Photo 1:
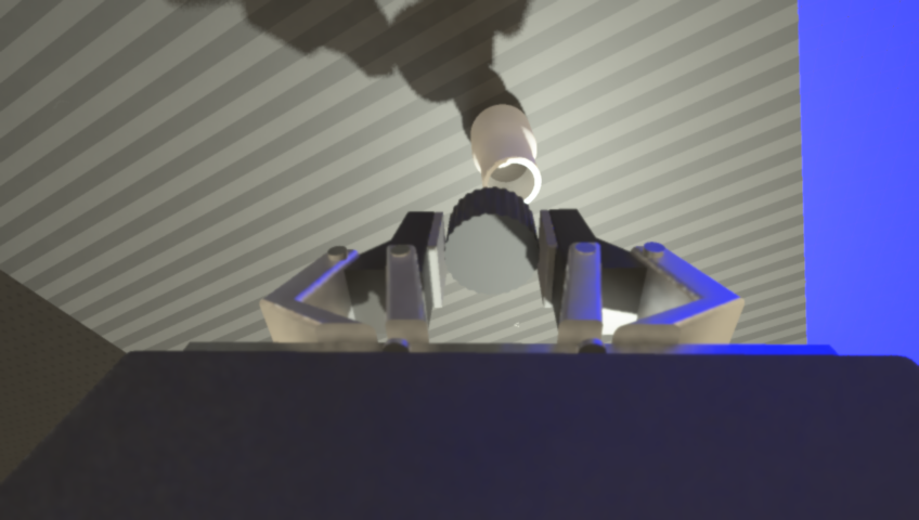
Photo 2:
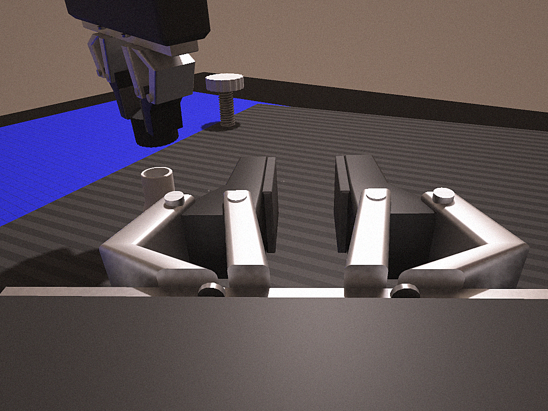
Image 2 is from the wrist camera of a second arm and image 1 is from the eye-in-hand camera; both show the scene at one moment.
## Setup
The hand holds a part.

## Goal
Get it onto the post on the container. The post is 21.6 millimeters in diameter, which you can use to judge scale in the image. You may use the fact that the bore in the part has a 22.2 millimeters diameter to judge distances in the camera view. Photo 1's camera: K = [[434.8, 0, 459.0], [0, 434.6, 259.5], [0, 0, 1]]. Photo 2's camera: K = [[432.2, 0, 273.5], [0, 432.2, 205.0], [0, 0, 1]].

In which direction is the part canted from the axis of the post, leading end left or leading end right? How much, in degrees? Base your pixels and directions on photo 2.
Right, 3°
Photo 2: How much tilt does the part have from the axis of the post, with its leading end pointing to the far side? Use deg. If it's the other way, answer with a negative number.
5
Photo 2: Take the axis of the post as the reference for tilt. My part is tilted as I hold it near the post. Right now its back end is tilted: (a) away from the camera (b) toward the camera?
b
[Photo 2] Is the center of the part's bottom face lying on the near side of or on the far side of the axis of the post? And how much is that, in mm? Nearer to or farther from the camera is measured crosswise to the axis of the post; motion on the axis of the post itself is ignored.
Near side, 8.5 mm
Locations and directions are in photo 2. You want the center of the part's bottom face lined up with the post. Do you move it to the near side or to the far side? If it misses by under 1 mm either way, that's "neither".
Far side
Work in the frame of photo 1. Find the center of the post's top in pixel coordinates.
(511, 184)
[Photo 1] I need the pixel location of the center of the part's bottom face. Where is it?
(491, 226)
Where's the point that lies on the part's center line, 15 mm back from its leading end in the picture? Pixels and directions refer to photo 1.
(491, 250)
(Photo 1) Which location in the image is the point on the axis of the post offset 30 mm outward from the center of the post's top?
(521, 229)
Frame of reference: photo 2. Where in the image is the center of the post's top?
(156, 172)
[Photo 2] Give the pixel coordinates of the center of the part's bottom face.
(157, 138)
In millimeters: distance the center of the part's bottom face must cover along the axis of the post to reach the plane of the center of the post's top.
26.7 mm
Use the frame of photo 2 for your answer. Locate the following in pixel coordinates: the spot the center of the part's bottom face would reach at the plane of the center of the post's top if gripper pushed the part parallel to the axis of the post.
(163, 176)
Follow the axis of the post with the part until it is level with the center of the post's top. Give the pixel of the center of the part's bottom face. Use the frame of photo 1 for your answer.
(486, 186)
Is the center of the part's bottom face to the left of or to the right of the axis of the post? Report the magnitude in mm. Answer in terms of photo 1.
Left, 9.3 mm
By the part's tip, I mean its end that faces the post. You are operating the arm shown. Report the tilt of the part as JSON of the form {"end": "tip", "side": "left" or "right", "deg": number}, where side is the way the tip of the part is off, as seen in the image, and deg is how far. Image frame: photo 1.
{"end": "tip", "side": "right", "deg": 3}
